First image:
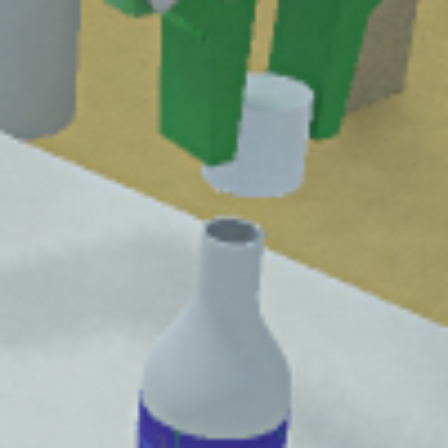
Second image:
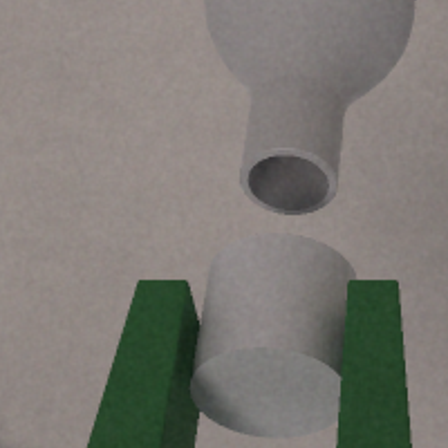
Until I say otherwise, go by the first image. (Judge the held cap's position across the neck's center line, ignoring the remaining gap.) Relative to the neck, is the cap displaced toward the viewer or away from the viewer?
Toward the viewer

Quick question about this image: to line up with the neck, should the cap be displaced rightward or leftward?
It should be displaced leftward.
